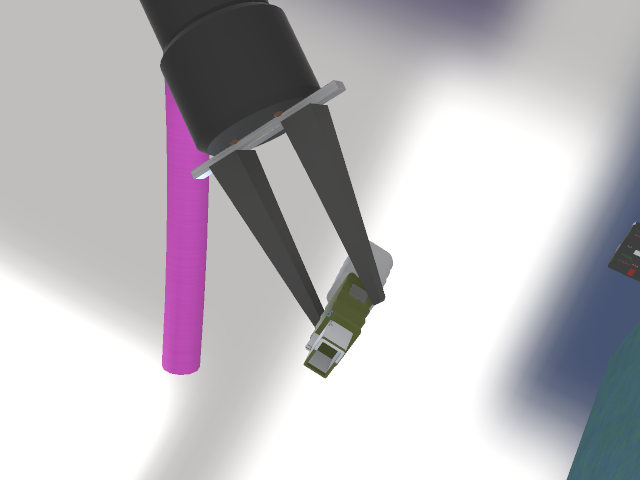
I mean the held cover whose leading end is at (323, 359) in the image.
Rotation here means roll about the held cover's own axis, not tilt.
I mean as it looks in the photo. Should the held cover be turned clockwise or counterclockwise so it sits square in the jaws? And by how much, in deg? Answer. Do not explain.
Clockwise, 26.1°

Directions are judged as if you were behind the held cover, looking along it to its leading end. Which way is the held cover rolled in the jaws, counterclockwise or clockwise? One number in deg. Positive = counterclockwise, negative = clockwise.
-26.1

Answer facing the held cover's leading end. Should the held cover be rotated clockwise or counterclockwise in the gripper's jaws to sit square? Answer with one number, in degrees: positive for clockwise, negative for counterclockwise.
26.1
